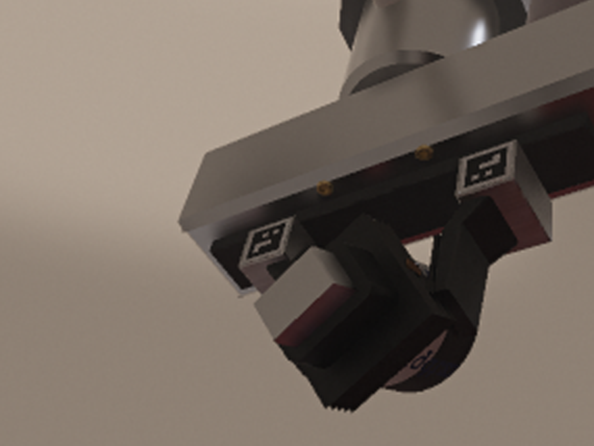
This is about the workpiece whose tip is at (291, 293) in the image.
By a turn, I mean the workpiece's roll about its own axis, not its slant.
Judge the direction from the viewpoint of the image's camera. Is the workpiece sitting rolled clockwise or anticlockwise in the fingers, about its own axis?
anticlockwise
